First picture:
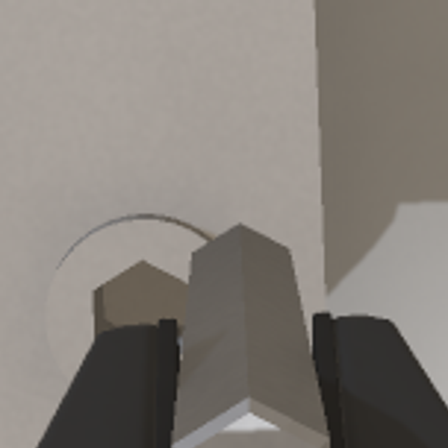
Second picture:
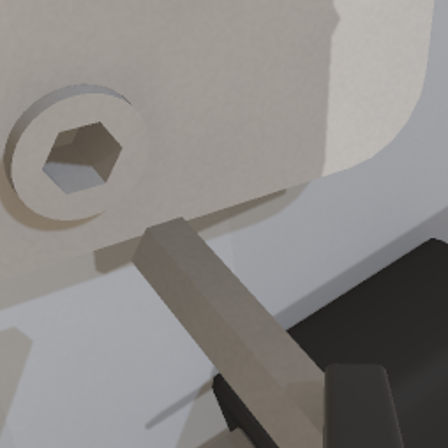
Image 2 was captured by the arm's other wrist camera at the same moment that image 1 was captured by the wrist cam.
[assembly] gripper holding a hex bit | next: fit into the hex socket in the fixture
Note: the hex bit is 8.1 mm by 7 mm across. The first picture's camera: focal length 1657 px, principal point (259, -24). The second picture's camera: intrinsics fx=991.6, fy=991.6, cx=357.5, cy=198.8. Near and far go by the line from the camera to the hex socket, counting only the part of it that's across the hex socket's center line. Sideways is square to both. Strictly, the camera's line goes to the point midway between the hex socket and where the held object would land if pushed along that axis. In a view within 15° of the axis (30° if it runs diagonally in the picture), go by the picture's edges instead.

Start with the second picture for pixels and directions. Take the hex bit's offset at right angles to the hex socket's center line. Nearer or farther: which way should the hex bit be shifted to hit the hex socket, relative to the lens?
Nearer
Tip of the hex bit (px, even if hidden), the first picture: (241, 277)
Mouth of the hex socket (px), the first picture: (144, 317)
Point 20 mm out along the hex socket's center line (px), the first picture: (128, 388)
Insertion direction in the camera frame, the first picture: [-0.02, -0.02, 1.00]
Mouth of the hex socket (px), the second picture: (83, 158)
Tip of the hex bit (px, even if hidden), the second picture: (163, 246)
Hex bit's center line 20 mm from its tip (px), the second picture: (258, 358)
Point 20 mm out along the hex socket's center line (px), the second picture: (167, 258)
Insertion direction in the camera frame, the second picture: [-0.57, -0.49, 0.65]
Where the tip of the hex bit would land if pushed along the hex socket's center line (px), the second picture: (128, 204)
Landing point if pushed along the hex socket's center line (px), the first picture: (240, 253)
